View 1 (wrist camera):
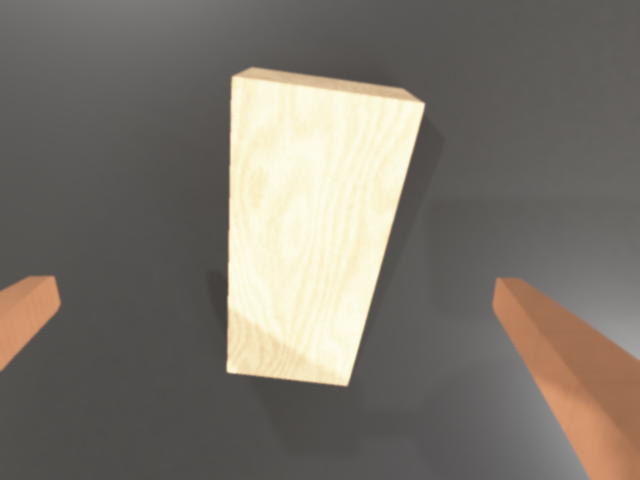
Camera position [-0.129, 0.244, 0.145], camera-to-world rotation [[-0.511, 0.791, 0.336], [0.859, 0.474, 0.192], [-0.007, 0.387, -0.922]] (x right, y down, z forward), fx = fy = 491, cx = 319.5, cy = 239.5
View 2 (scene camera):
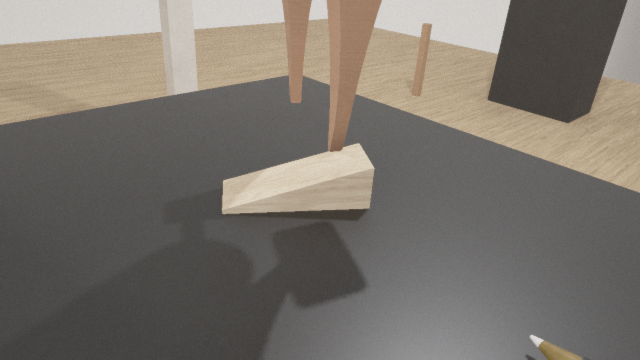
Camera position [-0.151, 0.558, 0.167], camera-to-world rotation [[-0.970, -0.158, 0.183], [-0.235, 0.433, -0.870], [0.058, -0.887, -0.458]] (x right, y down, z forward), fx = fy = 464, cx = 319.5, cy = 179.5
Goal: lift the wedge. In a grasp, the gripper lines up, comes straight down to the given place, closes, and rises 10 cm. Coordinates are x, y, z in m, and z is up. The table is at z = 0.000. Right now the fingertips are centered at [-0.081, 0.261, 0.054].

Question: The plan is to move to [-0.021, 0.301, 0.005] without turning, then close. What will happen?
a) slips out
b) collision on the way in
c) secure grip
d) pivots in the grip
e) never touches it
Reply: e

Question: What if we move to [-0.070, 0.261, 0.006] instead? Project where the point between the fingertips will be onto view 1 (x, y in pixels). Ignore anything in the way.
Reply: [272, 241]

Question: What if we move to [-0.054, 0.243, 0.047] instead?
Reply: [153, 327]

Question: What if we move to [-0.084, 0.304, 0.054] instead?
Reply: [449, 369]

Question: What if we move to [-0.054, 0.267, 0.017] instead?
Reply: [260, 308]
